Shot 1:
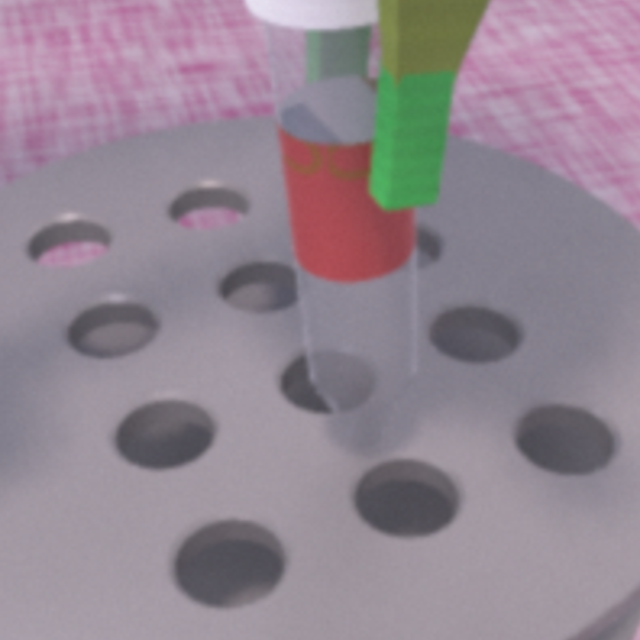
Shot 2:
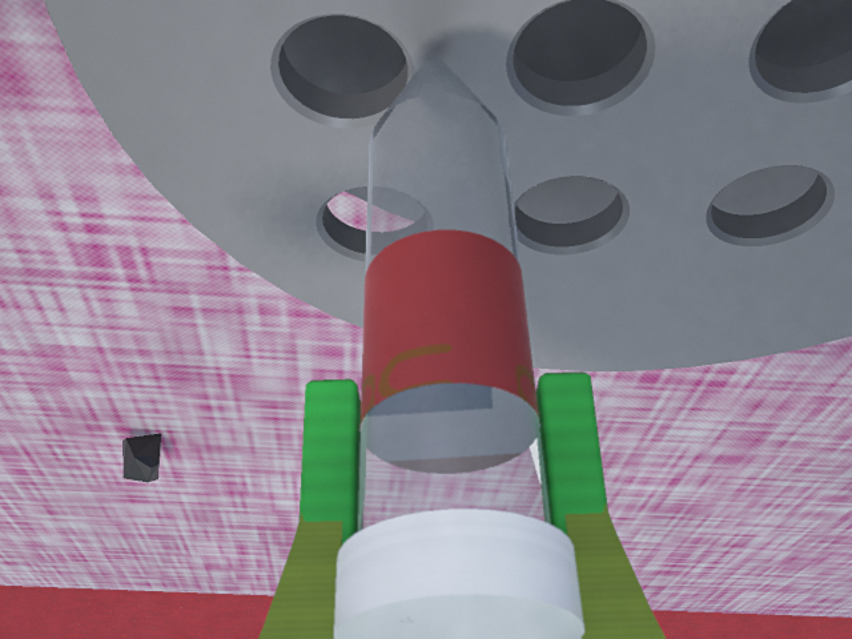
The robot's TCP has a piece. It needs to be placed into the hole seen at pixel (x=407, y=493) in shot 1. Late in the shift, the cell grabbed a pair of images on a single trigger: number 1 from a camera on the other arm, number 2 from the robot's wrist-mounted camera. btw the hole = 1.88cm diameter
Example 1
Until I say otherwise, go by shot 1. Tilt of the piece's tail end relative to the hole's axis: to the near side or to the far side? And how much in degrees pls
0 degrees
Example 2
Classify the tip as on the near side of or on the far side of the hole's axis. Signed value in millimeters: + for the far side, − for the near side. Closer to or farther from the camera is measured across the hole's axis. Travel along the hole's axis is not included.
11.0
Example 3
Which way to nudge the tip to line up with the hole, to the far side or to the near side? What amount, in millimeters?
11.0 mm to the near side
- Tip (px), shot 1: [367, 437]
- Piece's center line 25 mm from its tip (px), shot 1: [359, 323]
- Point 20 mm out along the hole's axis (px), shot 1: [414, 408]
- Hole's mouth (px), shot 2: [343, 75]
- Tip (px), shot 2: [434, 72]
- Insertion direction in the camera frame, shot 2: [0.01, -0.83, 0.56]
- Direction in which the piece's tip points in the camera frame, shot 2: [-0.02, -0.79, 0.61]
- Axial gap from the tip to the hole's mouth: 2.4 mm
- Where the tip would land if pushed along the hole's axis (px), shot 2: [434, 61]
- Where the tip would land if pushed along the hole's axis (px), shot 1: [366, 446]
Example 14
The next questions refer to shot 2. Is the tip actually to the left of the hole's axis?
No
